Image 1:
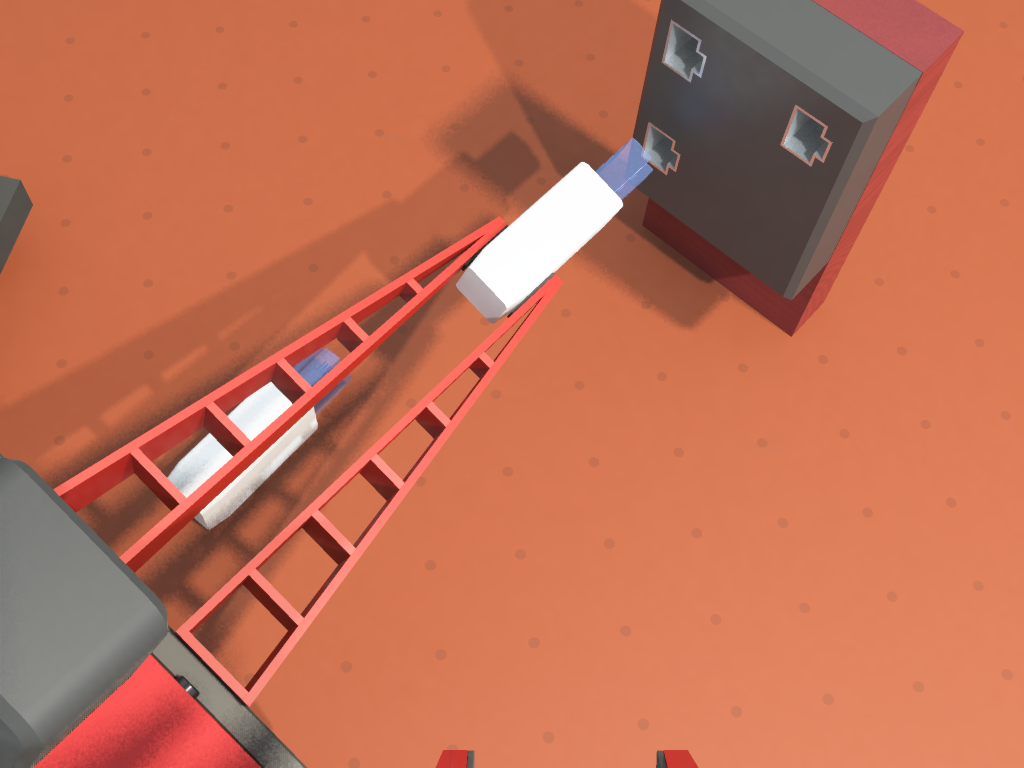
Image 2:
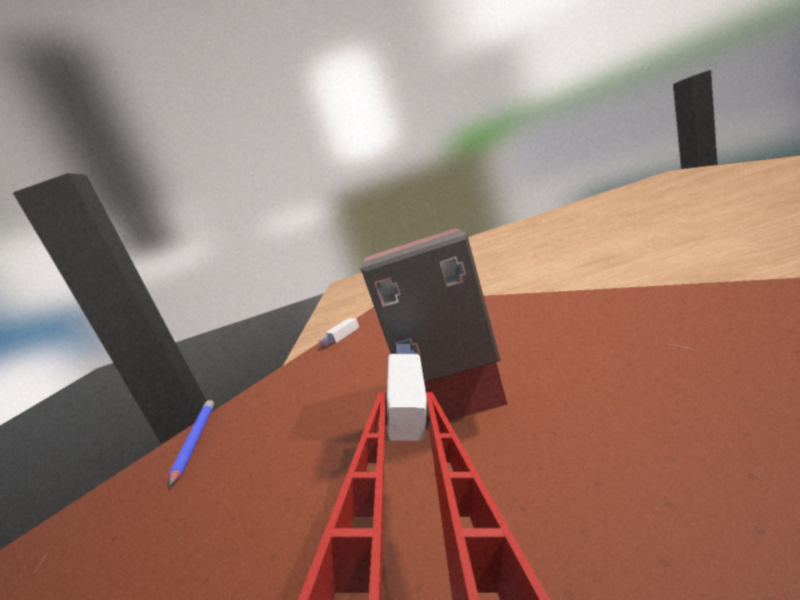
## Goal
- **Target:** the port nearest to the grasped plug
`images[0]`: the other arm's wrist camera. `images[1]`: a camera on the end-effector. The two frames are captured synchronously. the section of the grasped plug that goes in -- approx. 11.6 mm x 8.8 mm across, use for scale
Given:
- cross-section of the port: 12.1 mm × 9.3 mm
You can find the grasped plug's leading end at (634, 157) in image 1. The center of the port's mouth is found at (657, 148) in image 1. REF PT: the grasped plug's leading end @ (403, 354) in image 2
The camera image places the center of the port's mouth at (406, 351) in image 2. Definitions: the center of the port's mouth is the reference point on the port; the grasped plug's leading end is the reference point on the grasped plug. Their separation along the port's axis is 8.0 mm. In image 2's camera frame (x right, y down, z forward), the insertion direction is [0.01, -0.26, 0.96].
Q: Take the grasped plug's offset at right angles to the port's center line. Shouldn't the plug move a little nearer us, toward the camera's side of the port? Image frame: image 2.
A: No
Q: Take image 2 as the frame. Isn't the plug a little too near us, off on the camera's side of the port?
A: Yes
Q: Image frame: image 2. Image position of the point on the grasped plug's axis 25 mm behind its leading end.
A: (404, 380)
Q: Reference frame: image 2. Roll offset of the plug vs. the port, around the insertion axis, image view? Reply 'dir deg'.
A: cw 18
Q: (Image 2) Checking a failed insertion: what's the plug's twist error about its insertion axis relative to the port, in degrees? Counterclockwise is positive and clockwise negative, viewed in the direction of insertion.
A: -18°
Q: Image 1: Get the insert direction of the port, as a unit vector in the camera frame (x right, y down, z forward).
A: [0.67, -0.64, 0.37]
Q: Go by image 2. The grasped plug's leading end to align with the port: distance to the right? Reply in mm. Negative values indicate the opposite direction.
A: +2.0
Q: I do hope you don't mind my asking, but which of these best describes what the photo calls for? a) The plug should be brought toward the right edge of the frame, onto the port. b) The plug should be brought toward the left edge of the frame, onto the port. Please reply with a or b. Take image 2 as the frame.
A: a
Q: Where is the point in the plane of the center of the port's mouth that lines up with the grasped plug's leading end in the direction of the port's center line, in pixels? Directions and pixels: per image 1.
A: (655, 138)
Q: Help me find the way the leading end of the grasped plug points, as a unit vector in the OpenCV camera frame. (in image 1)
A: [0.67, -0.64, 0.37]
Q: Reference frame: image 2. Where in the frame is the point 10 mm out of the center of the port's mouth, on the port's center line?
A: (407, 360)
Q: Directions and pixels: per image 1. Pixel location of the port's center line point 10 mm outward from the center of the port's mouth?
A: (632, 172)
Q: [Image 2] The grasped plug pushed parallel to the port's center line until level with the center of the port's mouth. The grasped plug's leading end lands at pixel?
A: (402, 347)
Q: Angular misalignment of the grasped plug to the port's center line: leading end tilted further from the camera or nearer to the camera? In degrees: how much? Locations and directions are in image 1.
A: 0 degrees
